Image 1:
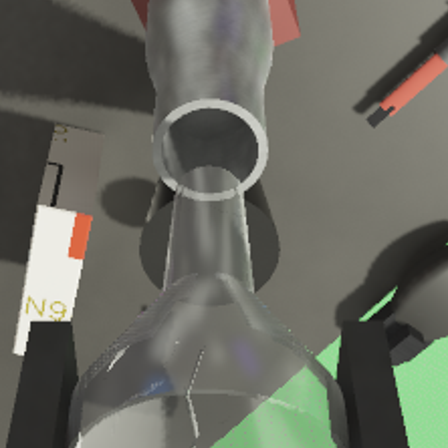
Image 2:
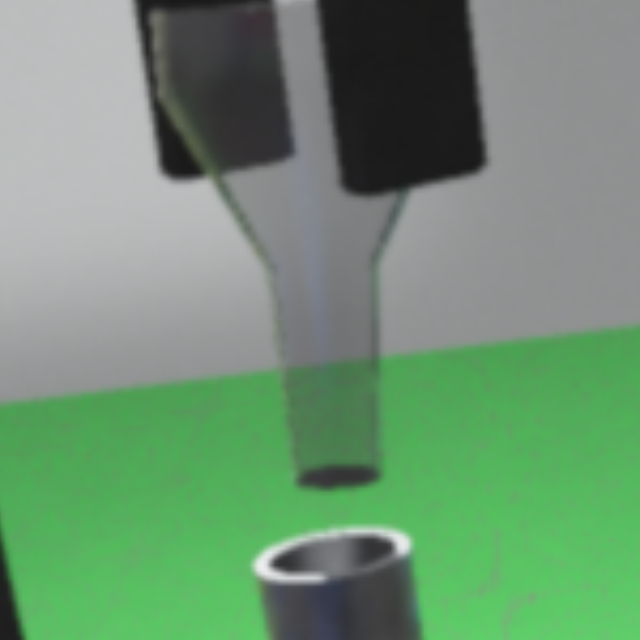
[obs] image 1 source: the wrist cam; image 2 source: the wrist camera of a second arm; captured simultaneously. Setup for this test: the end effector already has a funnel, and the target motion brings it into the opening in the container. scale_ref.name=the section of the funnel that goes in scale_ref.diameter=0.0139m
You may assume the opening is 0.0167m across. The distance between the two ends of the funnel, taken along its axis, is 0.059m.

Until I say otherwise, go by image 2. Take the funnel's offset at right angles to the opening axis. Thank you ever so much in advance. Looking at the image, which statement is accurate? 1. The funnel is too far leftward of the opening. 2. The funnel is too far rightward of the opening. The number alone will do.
2
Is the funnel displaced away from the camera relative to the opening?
Yes
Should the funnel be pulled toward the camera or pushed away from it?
pulled
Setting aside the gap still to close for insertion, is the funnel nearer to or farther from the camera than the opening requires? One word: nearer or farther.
farther
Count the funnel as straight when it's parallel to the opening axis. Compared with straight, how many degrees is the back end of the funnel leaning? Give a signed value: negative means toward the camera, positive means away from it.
+2°
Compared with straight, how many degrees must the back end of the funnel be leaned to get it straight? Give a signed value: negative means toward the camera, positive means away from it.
-2°
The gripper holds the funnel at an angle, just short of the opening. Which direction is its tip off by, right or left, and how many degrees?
Left, 5 degrees
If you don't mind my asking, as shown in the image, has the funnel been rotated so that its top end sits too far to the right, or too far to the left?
Its top end sits 5° too far to the right.
